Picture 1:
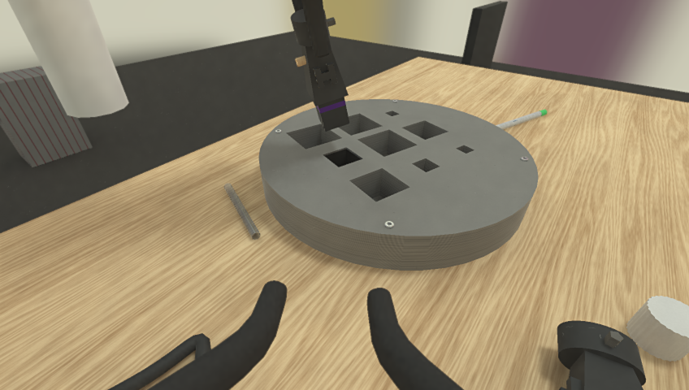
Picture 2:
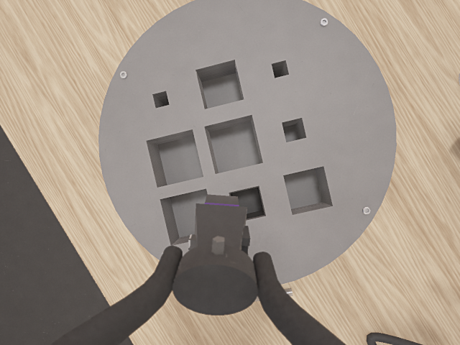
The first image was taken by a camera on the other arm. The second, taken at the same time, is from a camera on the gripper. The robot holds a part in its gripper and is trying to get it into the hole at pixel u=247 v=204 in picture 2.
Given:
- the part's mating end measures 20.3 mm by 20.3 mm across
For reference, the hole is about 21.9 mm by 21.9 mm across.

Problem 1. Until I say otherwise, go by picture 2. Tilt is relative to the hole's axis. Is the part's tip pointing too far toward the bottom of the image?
No

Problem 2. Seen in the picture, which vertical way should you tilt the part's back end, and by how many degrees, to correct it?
Up, 14°

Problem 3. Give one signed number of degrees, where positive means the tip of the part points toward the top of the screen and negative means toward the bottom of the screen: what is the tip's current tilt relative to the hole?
14

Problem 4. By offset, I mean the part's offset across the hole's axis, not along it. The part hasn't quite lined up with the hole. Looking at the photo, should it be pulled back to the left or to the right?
It should be pulled back to the right.

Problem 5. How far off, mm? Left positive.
17.6 mm

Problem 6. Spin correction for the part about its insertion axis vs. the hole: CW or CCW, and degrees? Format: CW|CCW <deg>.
CCW 18

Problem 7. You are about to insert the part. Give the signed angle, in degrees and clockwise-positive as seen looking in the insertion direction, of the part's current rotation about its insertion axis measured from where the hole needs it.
+18°

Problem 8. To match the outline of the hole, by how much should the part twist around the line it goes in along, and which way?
Anticlockwise, 18°.

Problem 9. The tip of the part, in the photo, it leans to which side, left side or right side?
left

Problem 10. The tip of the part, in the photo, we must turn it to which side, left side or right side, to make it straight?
right

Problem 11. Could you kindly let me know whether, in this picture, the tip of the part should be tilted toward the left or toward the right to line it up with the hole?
The tip should be tilted toward the right.
